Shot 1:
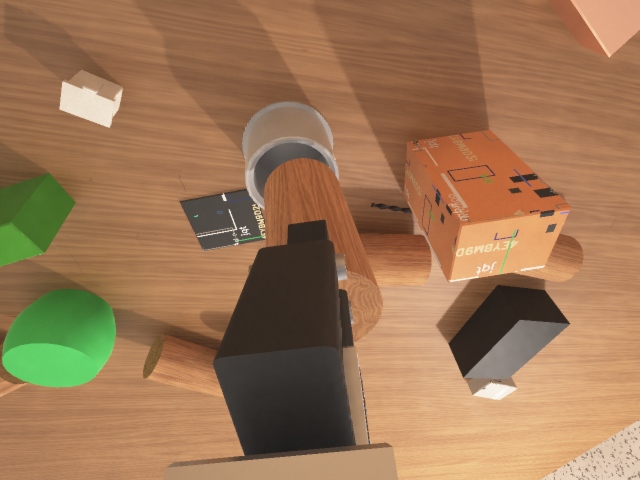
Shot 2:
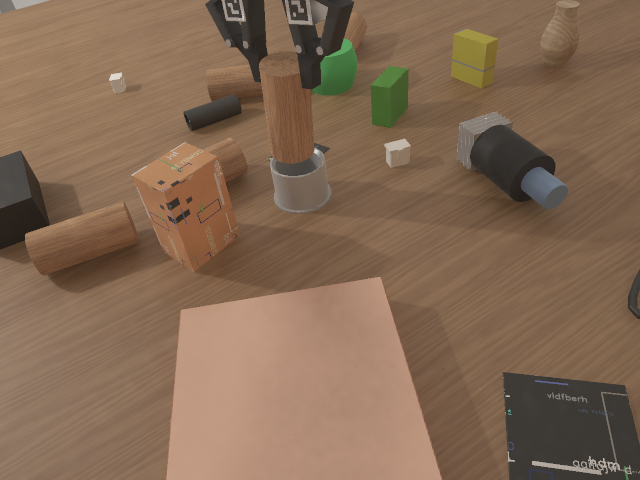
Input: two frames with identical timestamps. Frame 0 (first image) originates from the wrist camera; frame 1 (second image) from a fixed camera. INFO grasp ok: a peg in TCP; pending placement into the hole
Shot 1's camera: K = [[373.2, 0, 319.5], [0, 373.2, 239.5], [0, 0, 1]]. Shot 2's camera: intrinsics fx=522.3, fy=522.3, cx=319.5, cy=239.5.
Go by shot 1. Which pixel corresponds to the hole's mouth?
[292, 180]
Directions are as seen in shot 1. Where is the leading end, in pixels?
[302, 193]
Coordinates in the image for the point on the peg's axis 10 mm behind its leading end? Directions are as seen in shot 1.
[304, 206]
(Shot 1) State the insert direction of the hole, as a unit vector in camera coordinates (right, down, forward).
[-0.12, -0.66, 0.74]
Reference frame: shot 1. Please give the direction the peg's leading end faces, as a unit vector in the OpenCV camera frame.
[-0.13, -0.59, 0.80]
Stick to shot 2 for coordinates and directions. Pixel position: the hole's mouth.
[297, 160]
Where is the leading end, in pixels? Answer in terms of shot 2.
[292, 149]
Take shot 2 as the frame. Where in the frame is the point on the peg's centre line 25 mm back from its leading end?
[289, 118]
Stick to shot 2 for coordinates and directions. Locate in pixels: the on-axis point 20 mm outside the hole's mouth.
[293, 136]
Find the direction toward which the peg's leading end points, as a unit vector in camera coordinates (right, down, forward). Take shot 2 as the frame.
[0.04, 0.68, 0.73]
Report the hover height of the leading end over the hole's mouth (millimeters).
10.9
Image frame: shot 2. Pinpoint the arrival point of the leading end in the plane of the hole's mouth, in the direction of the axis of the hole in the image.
[294, 163]
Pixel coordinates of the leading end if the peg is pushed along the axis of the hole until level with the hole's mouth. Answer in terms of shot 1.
[300, 178]
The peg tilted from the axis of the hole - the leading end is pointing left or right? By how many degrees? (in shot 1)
1° left
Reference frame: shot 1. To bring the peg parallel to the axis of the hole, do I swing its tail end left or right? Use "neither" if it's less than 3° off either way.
neither
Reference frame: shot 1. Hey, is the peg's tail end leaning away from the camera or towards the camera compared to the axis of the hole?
towards
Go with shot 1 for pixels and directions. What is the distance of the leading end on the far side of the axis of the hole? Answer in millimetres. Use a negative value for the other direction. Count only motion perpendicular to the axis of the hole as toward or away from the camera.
-0.3
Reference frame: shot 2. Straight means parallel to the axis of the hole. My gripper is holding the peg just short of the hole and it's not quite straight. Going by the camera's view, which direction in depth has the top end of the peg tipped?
Toward the camera
